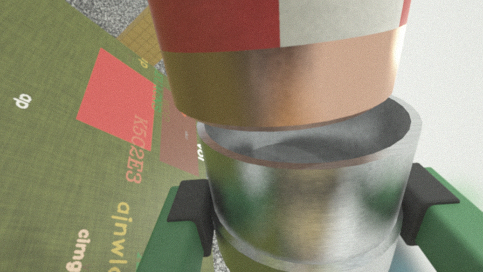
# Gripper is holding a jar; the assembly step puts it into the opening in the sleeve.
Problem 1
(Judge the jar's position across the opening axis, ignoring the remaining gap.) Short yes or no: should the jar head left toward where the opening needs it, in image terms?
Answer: No
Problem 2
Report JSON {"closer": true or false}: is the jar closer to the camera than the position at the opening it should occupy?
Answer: {"closer": true}
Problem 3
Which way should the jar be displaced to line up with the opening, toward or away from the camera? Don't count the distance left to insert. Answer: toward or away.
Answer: away
